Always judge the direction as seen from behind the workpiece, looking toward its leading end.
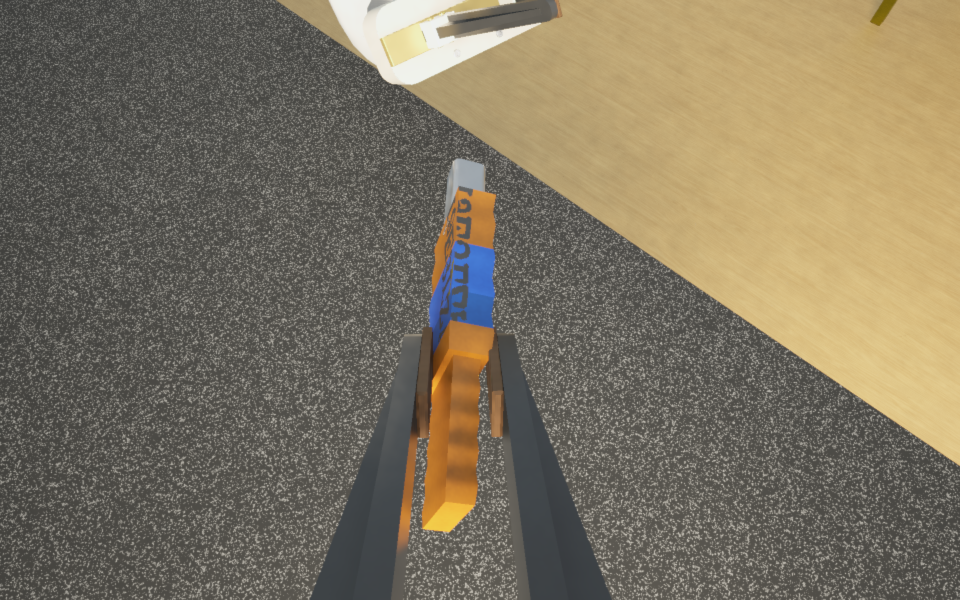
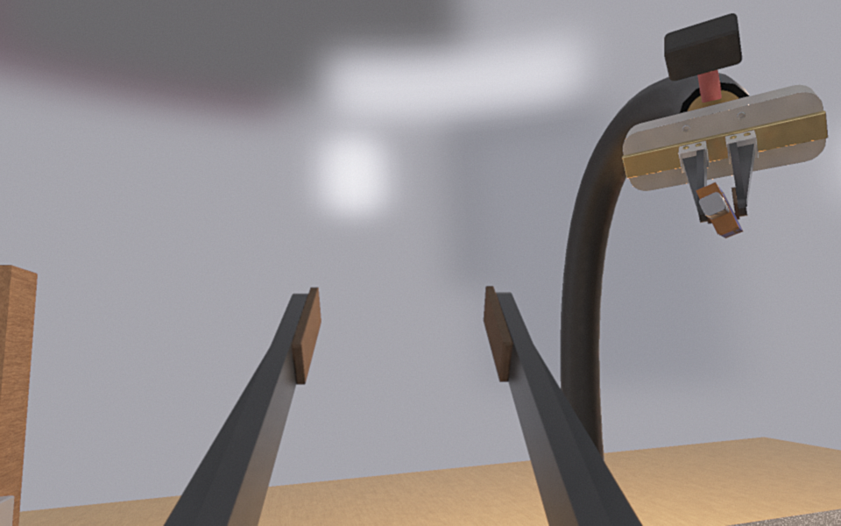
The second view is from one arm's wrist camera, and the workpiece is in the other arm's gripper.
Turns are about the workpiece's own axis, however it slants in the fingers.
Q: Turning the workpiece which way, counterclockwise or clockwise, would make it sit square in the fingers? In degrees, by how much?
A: Counterclockwise, 16 degrees
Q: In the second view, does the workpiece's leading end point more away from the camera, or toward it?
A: Toward
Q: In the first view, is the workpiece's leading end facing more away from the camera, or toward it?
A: Away
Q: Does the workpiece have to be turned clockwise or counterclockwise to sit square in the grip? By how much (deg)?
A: Counterclockwise, 16 degrees
